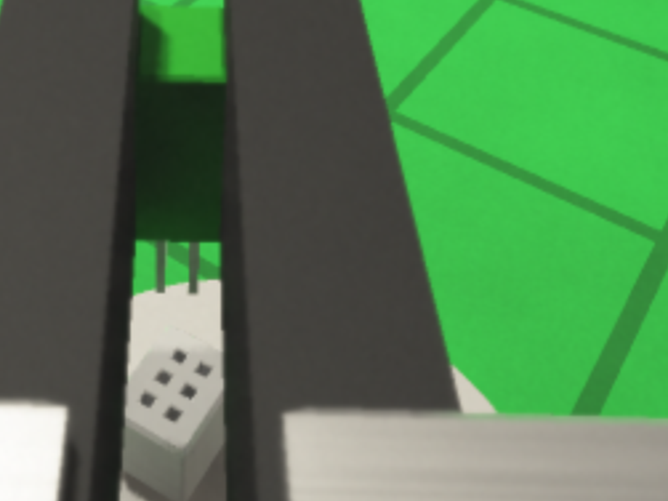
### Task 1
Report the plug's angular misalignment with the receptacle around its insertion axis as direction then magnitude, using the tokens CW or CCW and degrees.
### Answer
CCW 31
